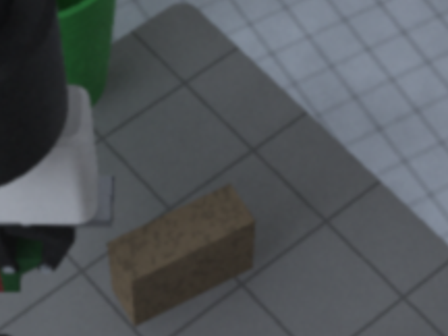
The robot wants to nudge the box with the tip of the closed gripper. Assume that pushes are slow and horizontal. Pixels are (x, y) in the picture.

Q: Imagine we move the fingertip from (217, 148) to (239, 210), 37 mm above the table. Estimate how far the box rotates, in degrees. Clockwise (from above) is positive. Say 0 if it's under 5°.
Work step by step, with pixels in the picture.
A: In the picture, it goes mostly down.
The center of mass is at (182, 255). Projected to the push's height, it's at (181, 239).
The push's line passes right of the center of mass.
Pushing down, right of the center of mass, turns it clockwise.
Answer: 28
